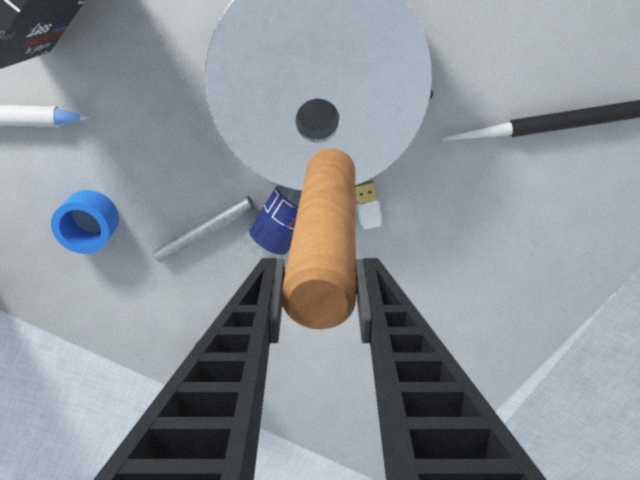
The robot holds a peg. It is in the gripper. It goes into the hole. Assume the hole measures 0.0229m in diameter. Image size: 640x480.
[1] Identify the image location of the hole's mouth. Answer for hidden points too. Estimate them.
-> (317, 121)
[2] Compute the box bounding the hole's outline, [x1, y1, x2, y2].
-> [295, 98, 340, 142]
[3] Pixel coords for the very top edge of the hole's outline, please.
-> (317, 98)
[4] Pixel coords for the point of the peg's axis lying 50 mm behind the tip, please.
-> (324, 232)
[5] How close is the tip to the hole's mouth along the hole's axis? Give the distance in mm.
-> Hard to tell from nearly end-on: about 66 to 96 mm. A look from the side would help.
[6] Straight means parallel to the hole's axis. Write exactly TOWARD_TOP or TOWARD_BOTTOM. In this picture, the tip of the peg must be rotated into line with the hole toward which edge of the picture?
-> TOWARD_BOTTOM
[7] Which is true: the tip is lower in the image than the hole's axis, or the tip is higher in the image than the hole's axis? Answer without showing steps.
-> higher
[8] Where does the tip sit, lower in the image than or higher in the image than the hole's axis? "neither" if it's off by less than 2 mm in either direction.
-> higher
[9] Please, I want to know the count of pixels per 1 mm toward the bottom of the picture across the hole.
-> 1.9
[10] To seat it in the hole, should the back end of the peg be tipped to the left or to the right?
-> right
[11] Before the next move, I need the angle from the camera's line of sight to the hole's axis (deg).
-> 14°
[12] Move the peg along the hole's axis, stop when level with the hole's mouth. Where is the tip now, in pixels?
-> (323, 115)
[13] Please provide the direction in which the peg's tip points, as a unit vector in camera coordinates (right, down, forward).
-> [0.05, -0.48, 0.87]
